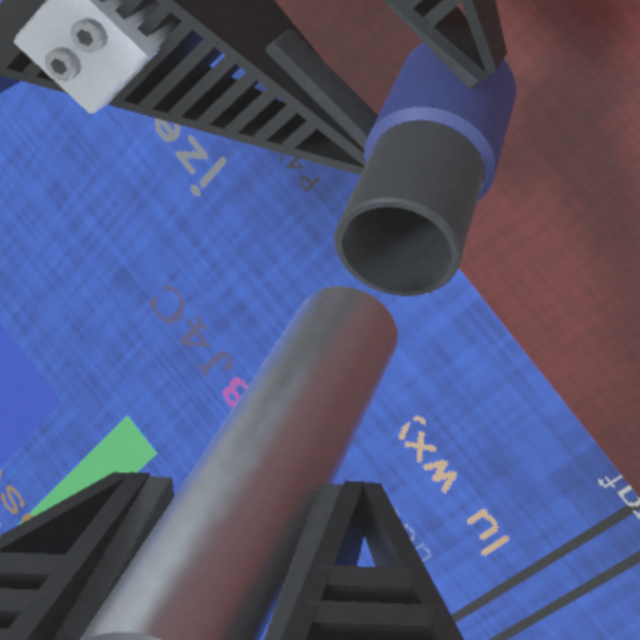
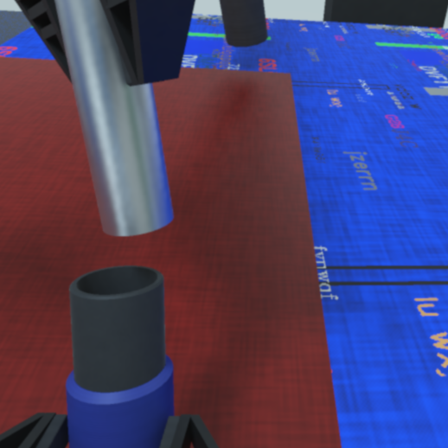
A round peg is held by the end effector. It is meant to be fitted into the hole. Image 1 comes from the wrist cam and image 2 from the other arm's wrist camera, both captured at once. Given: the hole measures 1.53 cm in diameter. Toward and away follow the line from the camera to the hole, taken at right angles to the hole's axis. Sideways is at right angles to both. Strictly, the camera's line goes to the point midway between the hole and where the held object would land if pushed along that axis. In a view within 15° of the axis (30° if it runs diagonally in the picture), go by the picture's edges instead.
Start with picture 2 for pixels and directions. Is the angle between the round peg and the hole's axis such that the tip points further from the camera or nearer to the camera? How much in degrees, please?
further, 6°
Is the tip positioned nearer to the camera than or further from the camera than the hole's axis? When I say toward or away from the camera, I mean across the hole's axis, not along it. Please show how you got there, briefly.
Picture 2: tip at (139, 221), hole at (118, 279)
Picture 1: tip at (346, 331), hole at (396, 250)
Let g be the gap along the axis, d the offset away from picture 2's camera, and s the offset to the right in picture 2
s ≈ 4.3 mm
In picture 2 it looks 10.7 mm out along the axis: 0.94 g + 0.34 d - 0.01 s = 10.7
In picture 1 it looks -2.3 mm across the axis (right is positive): 0.99 d - 0.12 s = -2.3
Solving: g = 12.1 mm, d = -1.8 mm
=> nearer
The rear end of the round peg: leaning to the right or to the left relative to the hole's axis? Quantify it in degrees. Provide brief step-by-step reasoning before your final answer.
Tip at (139, 221)
30 mm back along its center line: (110, 66)
If it were straight, that would be at (134, 66)
The difference has a component of 24.2 px to the left
At about 5.8 px/mm, that's 24.2 / 5.8 = 4.2 mm
Its rear end leans asin(4.2 / 30) = 8° that way, so its tip points to the right
=> left, 8°
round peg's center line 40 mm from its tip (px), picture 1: (187, 615)
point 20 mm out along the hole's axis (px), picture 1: (353, 366)
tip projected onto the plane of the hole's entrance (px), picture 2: (140, 280)
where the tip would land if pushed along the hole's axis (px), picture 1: (373, 265)
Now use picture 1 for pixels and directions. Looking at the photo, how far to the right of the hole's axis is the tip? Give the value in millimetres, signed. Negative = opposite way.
-2.3
